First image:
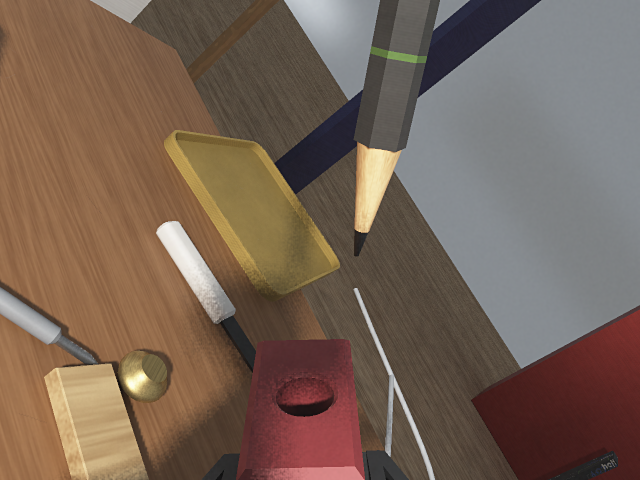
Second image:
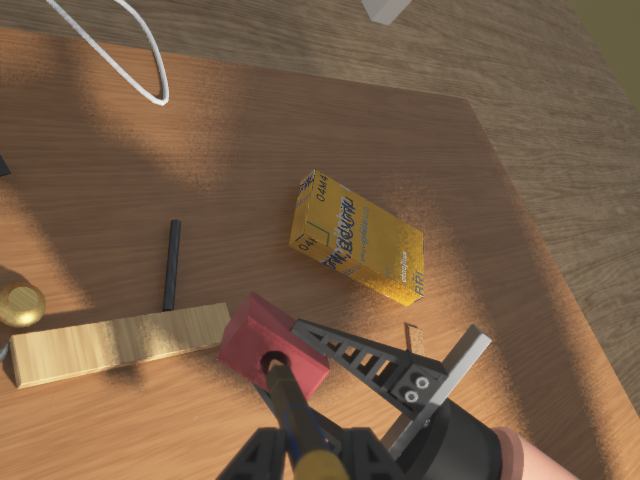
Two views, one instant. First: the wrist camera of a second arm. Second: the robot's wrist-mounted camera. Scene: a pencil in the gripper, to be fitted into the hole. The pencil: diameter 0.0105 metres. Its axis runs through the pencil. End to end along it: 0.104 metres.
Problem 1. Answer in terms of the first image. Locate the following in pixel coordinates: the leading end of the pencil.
(356, 255)

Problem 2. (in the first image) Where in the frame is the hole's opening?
(304, 393)

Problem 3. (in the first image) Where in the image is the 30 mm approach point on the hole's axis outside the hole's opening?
(300, 273)

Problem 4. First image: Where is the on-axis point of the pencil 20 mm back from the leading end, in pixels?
(375, 166)

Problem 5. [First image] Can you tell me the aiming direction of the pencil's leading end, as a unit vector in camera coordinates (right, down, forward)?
[-0.16, 0.90, 0.41]

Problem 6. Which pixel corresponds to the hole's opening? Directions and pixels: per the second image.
(274, 365)

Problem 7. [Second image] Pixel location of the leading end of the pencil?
(272, 359)

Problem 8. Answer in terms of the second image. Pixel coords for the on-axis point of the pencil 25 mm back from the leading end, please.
(280, 378)

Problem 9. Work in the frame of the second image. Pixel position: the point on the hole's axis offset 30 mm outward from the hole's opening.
(274, 396)

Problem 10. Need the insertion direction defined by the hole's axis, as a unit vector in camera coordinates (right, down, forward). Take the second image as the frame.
[-0.08, -0.18, 0.98]

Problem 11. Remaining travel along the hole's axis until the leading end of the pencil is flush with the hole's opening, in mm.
29.2 mm

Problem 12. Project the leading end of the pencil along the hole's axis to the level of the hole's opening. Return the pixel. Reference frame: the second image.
(273, 332)

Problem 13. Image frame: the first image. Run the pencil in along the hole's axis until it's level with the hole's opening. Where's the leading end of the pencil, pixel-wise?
(355, 366)

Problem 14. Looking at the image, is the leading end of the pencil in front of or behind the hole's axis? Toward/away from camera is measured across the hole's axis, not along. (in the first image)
Behind

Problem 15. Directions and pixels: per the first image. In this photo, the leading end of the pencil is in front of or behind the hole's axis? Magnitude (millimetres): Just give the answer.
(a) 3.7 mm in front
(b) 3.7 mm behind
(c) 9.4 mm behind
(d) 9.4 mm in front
c

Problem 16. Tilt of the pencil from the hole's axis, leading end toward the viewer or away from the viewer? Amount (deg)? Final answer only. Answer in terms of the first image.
0°

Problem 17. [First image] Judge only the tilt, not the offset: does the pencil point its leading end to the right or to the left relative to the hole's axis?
Left

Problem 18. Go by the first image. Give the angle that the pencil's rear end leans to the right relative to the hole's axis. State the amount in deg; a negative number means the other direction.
10

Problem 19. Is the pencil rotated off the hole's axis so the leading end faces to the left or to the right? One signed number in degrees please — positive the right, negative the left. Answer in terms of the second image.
-6

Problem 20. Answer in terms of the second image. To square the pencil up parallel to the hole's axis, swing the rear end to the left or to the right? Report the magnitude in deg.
6° left
